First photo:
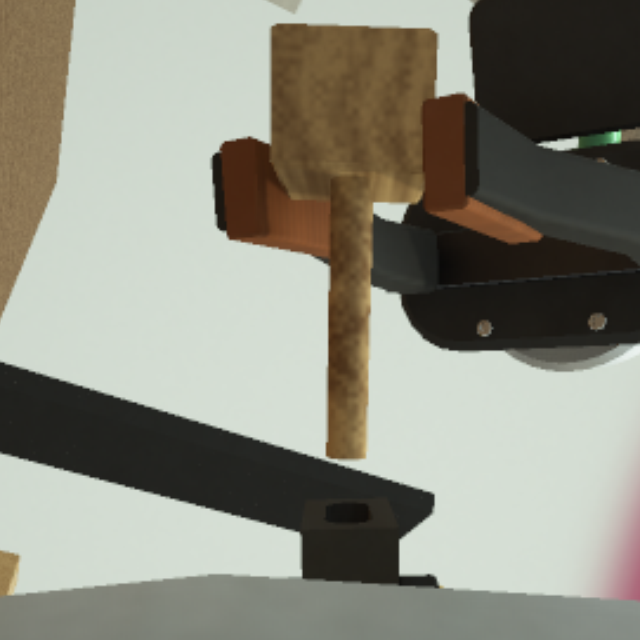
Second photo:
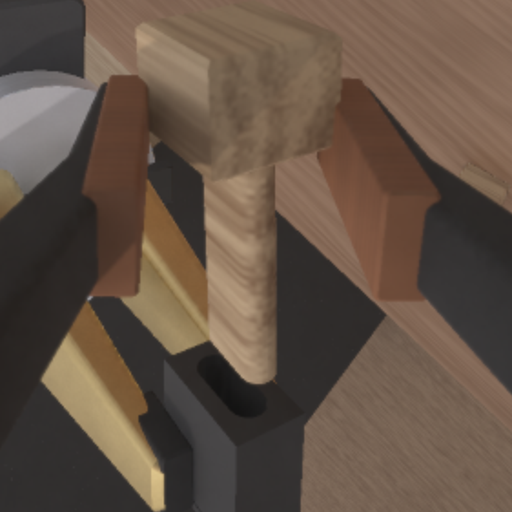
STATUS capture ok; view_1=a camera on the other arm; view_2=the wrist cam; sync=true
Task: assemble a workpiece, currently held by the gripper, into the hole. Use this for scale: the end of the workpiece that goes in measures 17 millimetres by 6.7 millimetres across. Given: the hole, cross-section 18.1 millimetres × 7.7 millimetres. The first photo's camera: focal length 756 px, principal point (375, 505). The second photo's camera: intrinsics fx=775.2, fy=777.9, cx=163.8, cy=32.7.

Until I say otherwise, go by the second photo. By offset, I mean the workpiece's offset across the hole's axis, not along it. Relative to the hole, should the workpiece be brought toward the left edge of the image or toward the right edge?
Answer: It should be brought toward the left edge.

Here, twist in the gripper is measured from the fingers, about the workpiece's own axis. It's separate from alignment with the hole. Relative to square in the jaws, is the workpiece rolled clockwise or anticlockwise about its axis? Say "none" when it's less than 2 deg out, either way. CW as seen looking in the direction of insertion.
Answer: anticlockwise

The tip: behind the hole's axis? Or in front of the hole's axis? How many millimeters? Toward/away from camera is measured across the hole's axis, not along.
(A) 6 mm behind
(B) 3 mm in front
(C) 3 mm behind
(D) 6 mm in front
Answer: B

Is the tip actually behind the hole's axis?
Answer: no

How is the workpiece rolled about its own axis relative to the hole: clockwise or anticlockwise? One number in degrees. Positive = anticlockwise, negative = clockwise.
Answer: -2

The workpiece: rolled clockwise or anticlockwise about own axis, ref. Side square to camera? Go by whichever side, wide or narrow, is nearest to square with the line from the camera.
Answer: anticlockwise

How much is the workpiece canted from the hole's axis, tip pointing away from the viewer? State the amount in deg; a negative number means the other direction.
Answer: 1
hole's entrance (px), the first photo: (348, 512)
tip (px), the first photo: (347, 453)
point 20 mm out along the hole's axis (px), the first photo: (345, 394)
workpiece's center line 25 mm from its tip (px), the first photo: (350, 304)
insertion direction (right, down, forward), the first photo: [0.01, 0.98, 0.19]
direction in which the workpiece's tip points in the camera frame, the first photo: [-0.03, 0.98, 0.19]
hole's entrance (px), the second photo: (231, 384)
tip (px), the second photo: (241, 352)
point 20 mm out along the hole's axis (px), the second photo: (232, 295)
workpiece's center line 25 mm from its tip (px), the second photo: (239, 234)
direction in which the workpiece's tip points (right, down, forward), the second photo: [0.05, 0.95, 0.31]
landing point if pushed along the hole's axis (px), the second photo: (240, 396)
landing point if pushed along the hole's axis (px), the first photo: (348, 508)

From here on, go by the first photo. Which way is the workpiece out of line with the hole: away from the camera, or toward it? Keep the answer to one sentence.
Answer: It is out of line away from the camera.

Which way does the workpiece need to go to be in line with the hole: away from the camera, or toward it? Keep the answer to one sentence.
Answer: It needs to go toward the camera.
